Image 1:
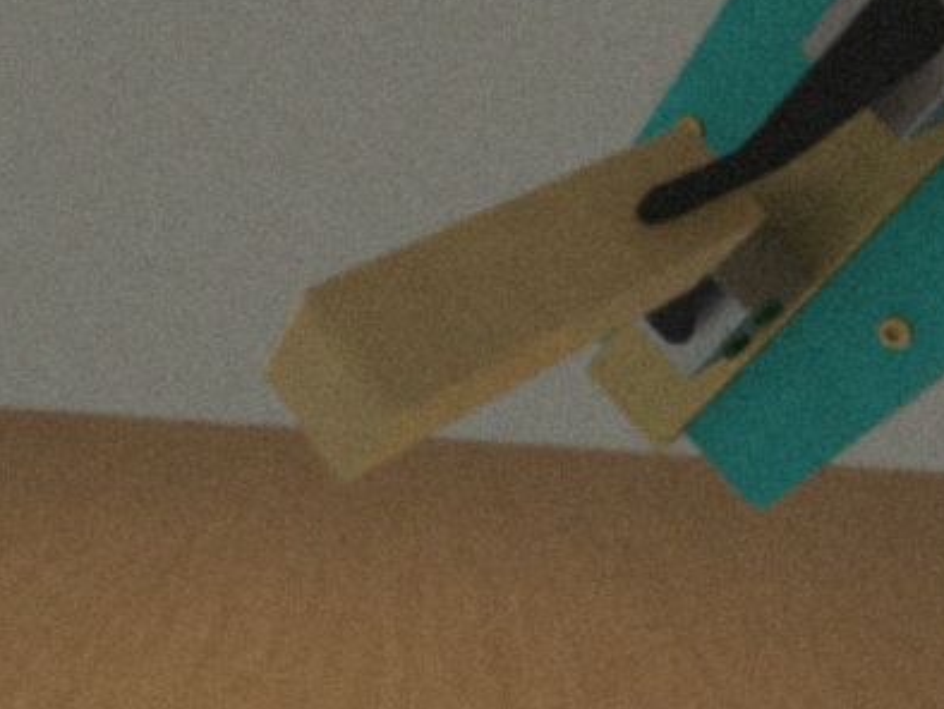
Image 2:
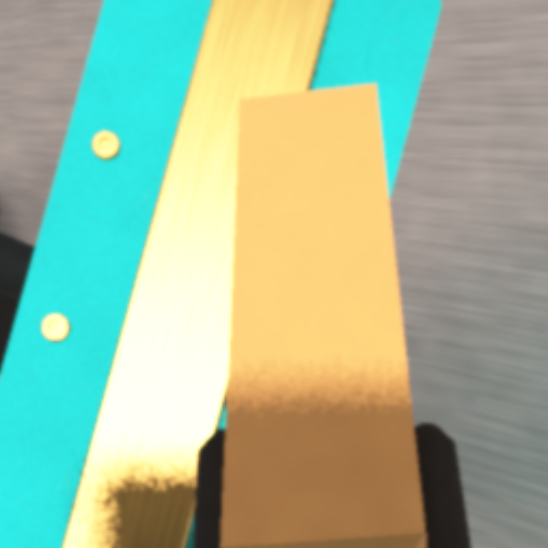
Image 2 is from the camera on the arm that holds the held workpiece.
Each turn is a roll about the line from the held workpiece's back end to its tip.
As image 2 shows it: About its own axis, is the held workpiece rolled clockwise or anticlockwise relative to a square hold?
Anticlockwise
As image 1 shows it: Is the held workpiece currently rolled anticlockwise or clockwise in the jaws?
Clockwise
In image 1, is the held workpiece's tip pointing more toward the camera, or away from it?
Toward
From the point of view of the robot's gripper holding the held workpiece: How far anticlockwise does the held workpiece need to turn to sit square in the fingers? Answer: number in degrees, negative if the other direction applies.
-5.8
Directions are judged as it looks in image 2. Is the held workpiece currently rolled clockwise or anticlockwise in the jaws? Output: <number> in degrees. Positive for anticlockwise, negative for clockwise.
+5.8
